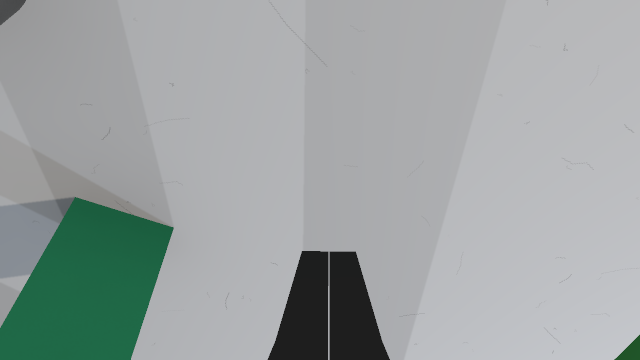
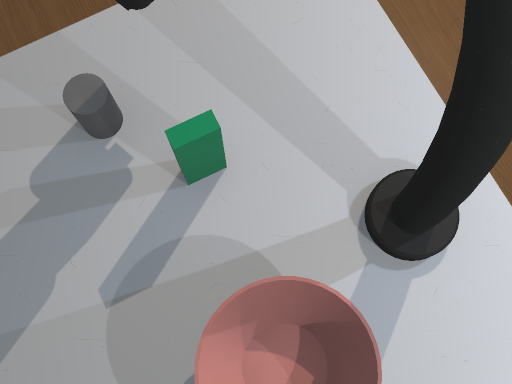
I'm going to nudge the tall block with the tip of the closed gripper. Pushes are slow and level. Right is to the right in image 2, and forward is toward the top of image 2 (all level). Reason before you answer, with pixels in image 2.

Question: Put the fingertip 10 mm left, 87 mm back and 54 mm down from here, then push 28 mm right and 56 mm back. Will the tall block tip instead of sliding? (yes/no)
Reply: Center of mass: (198, 150)
Path: (174, 99) to (202, 156)
The push is 73 mm up, and the edge of the base is 9 mm past the center of mass.
Tipping takes table friction over about 0.1, and most tables have more.
Answer: yes
